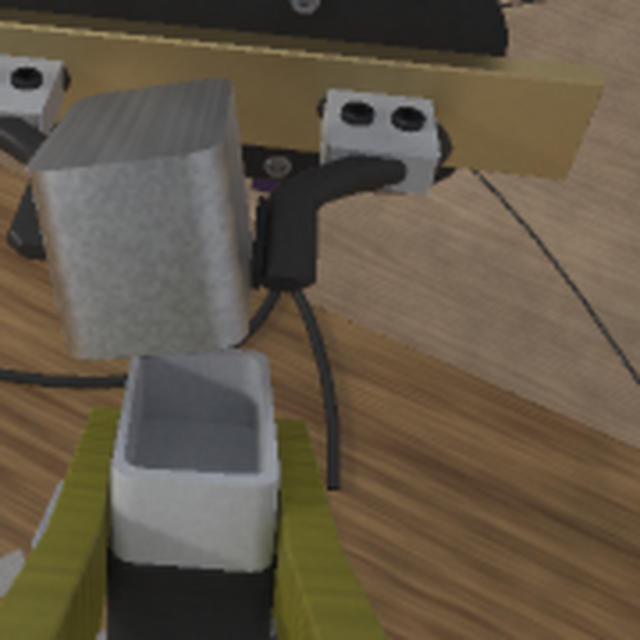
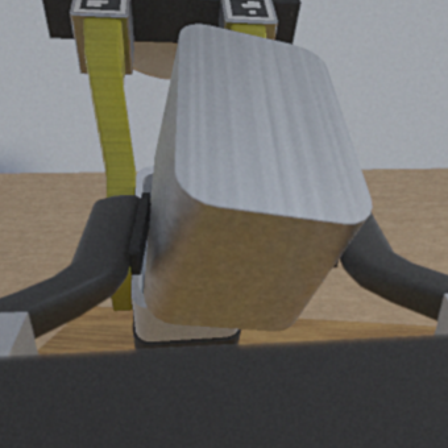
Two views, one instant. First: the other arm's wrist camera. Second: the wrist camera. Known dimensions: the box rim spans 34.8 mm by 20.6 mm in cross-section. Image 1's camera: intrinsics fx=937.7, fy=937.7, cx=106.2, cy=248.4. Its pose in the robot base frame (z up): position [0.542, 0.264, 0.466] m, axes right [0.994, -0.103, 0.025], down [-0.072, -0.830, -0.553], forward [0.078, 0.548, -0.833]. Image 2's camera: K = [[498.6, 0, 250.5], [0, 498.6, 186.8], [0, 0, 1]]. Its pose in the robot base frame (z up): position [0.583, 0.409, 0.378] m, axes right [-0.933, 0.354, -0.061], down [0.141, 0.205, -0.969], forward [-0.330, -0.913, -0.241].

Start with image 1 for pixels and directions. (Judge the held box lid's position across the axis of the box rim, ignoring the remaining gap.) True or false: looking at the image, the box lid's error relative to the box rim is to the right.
False
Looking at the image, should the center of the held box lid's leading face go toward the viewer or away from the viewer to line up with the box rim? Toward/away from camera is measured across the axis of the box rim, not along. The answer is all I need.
Toward
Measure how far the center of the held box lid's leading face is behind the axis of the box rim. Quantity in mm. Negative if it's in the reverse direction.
10
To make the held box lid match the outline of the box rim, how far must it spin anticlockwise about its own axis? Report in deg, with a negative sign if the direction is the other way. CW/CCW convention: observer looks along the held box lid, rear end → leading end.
3
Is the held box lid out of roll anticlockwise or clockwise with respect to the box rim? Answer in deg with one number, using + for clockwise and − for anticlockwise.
3
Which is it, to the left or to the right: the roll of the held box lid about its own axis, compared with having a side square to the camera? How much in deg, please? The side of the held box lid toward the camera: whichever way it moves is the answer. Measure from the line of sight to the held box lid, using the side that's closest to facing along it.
Left, 10°
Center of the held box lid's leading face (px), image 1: (167, 291)
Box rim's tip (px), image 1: (197, 406)
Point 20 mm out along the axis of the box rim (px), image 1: (203, 272)
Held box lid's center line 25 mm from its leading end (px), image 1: (139, 122)
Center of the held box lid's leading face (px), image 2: (220, 226)
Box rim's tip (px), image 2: (187, 227)
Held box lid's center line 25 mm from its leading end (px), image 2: (264, 110)
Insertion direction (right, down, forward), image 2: [-0.11, 0.68, 0.73]
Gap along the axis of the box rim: 13 mm
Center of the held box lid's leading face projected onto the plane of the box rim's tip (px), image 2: (215, 268)
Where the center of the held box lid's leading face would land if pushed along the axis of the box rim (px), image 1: (165, 369)
